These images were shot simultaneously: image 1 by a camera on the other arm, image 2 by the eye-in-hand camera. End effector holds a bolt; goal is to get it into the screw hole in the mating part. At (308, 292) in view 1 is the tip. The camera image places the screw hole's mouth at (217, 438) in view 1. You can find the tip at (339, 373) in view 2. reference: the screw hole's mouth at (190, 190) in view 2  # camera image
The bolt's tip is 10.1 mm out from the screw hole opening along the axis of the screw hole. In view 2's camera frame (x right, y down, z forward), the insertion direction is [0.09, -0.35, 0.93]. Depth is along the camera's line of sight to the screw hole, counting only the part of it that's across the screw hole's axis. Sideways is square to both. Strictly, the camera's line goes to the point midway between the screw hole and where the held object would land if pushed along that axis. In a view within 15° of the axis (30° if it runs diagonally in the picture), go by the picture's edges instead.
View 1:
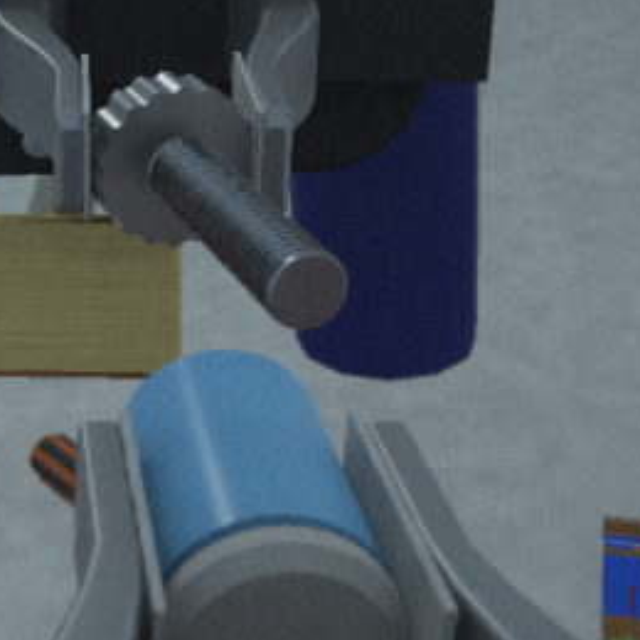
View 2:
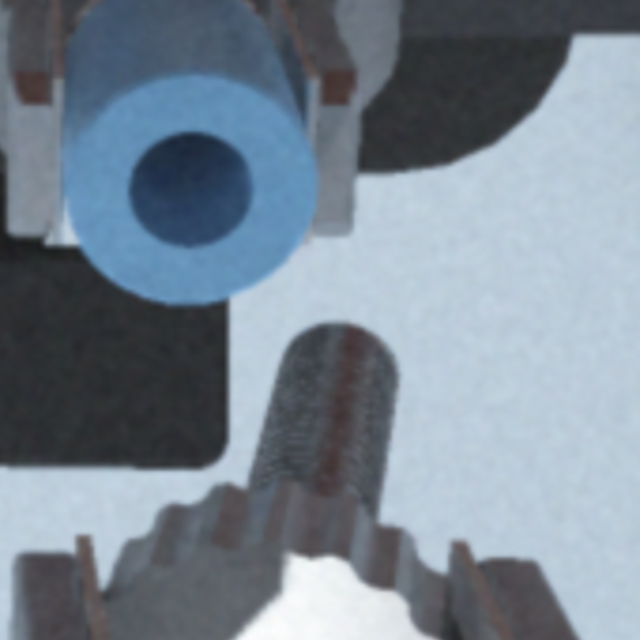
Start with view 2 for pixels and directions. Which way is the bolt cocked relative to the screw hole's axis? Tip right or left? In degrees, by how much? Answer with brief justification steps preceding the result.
Tip at (339, 373)
30 mm back along its center line: (289, 601)
If it were straight, that would be at (413, 611)
The difference has a component of 117.0 px left
At about 18.92 px/mm, that's 117.0 / 18.92 = 6.2 mm
Its back end leans asin(6.2 / 30) = 12° that way, so its tip points right
Final answer: right, 12°
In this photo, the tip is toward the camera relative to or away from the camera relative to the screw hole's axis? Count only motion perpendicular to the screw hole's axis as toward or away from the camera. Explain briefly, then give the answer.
Tip at (339, 373), screw hole at (190, 190)
Gap along the axis ≈ 10.1 mm
Pushed straight in, it lands at (320, 312)
Its miss has a component of 149.5 px away from the camera
Scale that way ≈ 13.22 px/mm
Offset = 149.5 / 13.22 = 11.3 mm
Final answer: away
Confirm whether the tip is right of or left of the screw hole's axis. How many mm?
right, 6.5 mm
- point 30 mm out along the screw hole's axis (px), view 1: (174, 293)
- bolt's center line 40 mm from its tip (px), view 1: (163, 153)
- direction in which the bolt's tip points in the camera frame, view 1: [0.21, 0.33, -0.92]
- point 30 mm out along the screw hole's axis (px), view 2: (226, 373)
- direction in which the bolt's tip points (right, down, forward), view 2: [0.30, -0.34, 0.89]
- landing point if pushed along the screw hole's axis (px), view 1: (334, 342)
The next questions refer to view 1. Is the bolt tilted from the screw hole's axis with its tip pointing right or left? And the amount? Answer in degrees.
right, 11°
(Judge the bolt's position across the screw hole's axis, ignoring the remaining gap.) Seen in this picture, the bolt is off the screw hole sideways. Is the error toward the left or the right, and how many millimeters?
Toward the right, 12.1 mm
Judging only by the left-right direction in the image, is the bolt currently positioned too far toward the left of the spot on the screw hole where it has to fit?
No
